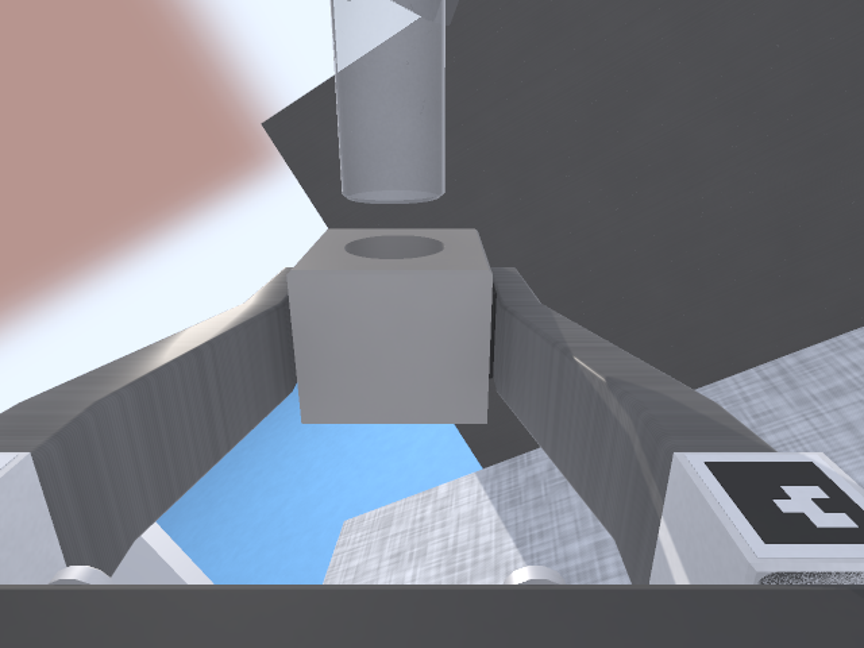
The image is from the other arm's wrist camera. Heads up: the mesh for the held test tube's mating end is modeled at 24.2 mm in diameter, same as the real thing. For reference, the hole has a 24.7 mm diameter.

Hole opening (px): (395, 246)
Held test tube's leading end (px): (393, 196)
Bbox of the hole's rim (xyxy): [344, 235, 444, 259]
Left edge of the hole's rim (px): (344, 247)
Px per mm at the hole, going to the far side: 1.0
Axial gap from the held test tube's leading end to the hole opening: 12.0 mm
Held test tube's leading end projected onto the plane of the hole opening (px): (395, 246)
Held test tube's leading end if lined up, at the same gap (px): (393, 196)
